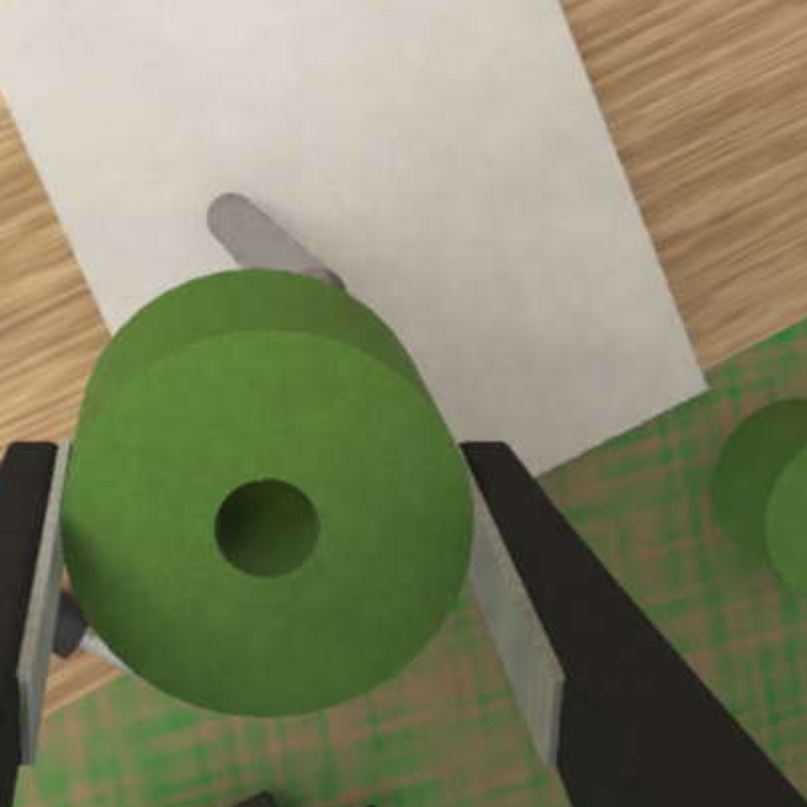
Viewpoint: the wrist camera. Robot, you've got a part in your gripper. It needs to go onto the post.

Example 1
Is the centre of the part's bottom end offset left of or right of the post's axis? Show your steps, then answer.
Leading end at (253, 437), post at (317, 303)
Gap along the axis ≈ 25.7 mm
Pushed straight on, it lands at (209, 358)
Its miss has a component of 108.2 px left
Scale that way ≈ 7.91 px/mm
Offset = 108.2 / 7.91 = 13.7 mm
=> left
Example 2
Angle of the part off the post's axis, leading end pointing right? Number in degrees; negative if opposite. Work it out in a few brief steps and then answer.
Leading end at (253, 437)
10 mm back along its center line: (260, 486)
If it were straight, that would be at (277, 479)
The difference has a component of 15.8 px left
At about 10.6 px/mm, that's 15.8 / 10.6 = 1.5 mm
Its tail end leans asin(1.5 / 10) = 9° that way, so its leading end points right
=> 9
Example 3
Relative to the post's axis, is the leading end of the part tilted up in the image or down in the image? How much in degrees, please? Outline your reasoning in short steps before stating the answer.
Leading end at (253, 437)
10 mm back along its center line: (260, 486)
If it were straight, that would be at (277, 479)
The difference has a component of 6.9 px down in the image
At about 10.53 px/mm, that's 6.9 / 10.53 = 0.7 mm
Its tail end leans asin(0.7 / 10) = 4° that way, so its leading end points up in the image
=> up, 4 degrees
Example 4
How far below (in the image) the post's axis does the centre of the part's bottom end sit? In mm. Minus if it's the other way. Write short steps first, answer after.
Leading end at (253, 437), post at (317, 303)
Gap along the axis ≈ 25.7 mm
Pushed straight on, it lands at (209, 358)
Its miss has a component of 49.7 px down in the image
Scale that way ≈ 7.94 px/mm
Offset = 49.7 / 7.94 = 6.3 mm
=> 6.3
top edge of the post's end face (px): (317, 280)
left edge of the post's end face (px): (294, 304)
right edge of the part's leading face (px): (429, 439)
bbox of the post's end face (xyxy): [294, 280, 340, 327]
